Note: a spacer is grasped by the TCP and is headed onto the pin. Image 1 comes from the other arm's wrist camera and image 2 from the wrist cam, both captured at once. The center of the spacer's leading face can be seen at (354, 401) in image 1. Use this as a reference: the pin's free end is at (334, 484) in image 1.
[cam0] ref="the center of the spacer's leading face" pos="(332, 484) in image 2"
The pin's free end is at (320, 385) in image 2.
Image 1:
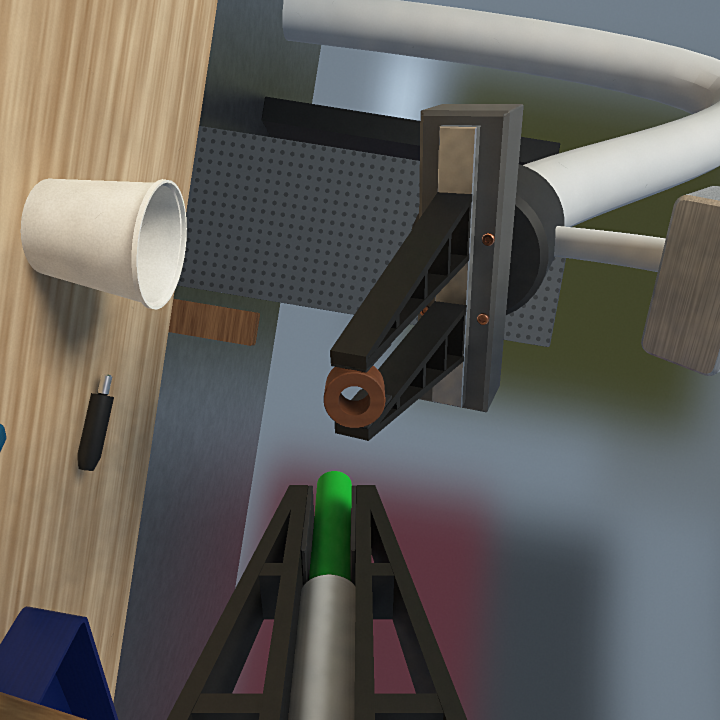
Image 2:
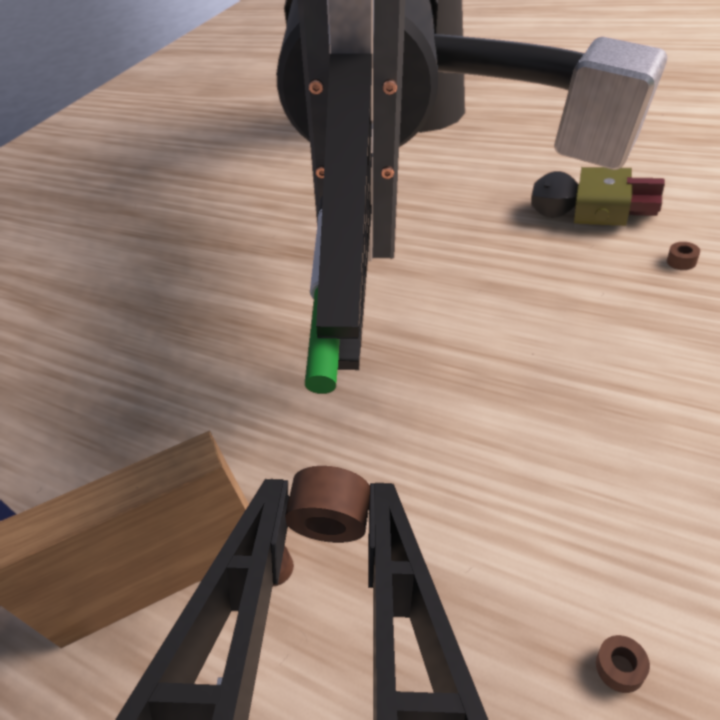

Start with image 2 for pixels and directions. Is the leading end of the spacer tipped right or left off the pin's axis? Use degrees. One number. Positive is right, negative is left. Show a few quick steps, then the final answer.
Leading end at (332, 484)
10 mm back along its center line: (324, 528)
If it were straight, that would be at (329, 529)
The difference has a component of 4.9 px left
At about 4.93 px/mm, that's 4.9 / 4.93 = 1.0 mm
Its rear end leans asin(1.0 / 10) = 6° that way, so its leading end points right
Answer: 6
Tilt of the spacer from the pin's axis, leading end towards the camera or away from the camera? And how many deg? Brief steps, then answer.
If it were straight, the spacer would be seen about 64° from end-on
It's seen about 64° from end-on
Its rear end leans 64 - 64 = 0°
Answer: 0°
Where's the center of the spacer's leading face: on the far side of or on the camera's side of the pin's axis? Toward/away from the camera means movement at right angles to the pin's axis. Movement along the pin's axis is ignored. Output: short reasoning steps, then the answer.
Image 2: leading end at (332, 484), pin at (320, 385)
Image 1: leading end at (354, 401), pin at (334, 484)
Let g be the gap along the axis, d the offset away from image 2's camera, and s the offset to the right in image 2
s ≈ 4.5 mm
In image 2 it looks 20.9 mm out along the axis: 0.82 g + 0.58 d - 0.01 s = 20.9
In image 1 it looks 4.4 mm across the axis (right is positive): -0.99 d - 0.15 s = 4.4
Solving: g = 29.2 mm, d = -5.1 mm
Answer: Camera's side
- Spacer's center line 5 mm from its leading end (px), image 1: (354, 393)
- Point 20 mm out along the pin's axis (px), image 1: (336, 435)
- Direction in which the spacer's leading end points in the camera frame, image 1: [-0.01, 0.37, -0.93]
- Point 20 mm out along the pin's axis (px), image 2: (314, 456)
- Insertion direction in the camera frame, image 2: [0.03, -0.79, 0.61]
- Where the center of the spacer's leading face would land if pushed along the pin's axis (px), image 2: (339, 374)
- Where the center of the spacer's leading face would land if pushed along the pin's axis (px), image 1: (354, 467)
